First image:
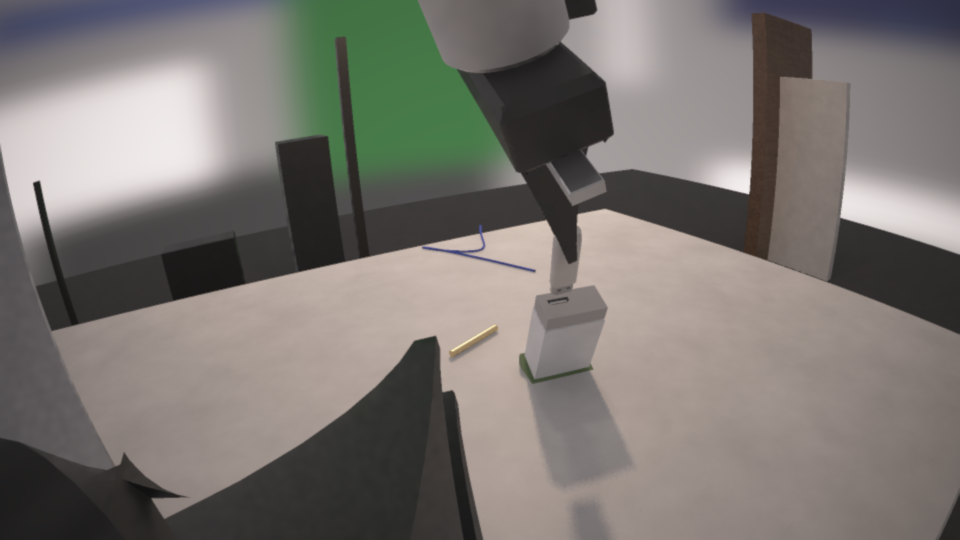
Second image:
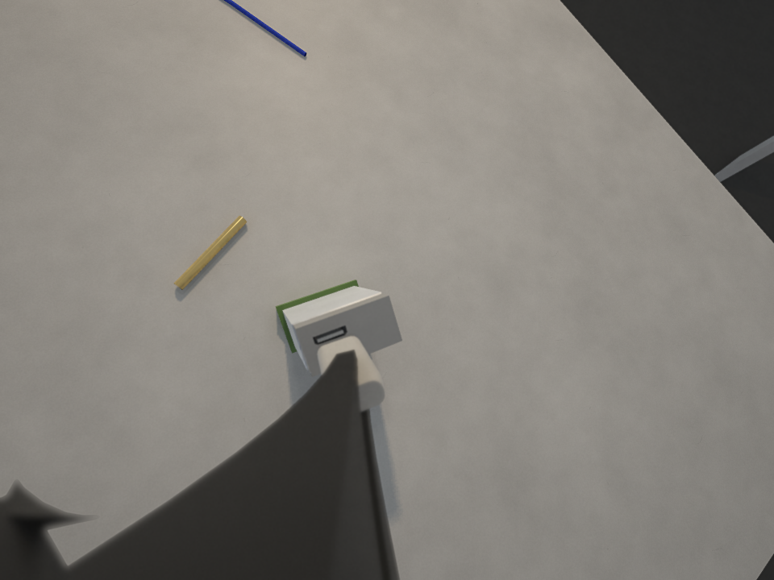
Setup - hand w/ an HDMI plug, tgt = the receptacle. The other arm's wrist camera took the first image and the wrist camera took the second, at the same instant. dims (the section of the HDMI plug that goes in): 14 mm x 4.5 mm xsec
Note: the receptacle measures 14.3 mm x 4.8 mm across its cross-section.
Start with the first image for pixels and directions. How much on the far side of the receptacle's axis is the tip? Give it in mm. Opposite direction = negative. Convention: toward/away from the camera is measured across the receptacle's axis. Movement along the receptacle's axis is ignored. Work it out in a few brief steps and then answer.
The first image: tip at [561, 290], receptacle at [558, 301]
The second image: tip at [336, 343], receptacle at [330, 336]
Let g be the gap along the axis, d the offset away from the first image's camera, and s the offset to the right in the first image
s ≈ 0.6 mm
In the first image it looks 6.4 mm out along the axis: 0.71 g + 0.7 d = 6.4
In the second image it looks 0.5 mm across the axis (down is positive): -0.85 d - 0.52 s = 0.5
Solving: g = 10.0 mm, d = -1.0 mm
Final answer: -1.0
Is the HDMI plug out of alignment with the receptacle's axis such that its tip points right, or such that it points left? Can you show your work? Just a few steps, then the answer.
Tip at [561, 290]
20 mm back along its center line: [564, 268]
If it were straight, that would be at [567, 266]
The difference has a component of 2.2 px left
At about 1.71 px/mm, that's 2.2 / 1.71 = 1.3 mm
Its rear end leans asin(1.3 / 20) = 4° that way, so its tip points right
Final answer: right
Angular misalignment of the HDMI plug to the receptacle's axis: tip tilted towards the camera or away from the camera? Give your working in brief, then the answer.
Tip at [561, 290]
20 mm back along its center line: [564, 268]
If it were straight, that would be at [567, 266]
The difference has a component of 2.5 px towards the camera
At about 1.11 px/mm, that's 2.5 / 1.11 = 2.3 mm
Its rear end leans asin(2.3 / 20) = 7° that way, so its tip points away from the camera
Final answer: away
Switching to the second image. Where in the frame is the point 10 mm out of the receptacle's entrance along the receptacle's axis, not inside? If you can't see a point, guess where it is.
[335, 341]
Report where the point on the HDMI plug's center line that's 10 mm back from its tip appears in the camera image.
[340, 351]
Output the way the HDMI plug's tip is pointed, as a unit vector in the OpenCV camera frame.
[-0.24, -0.16, 0.96]
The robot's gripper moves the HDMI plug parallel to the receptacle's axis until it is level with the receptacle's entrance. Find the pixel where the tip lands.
[331, 339]
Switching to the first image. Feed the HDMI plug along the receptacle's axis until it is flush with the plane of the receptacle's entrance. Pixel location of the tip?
[559, 302]
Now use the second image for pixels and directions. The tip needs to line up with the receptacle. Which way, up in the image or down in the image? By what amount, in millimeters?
up, 1.1 mm
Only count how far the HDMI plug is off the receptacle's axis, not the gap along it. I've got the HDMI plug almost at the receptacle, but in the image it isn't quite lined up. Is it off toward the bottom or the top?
bottom
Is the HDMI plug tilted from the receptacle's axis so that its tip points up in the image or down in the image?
up
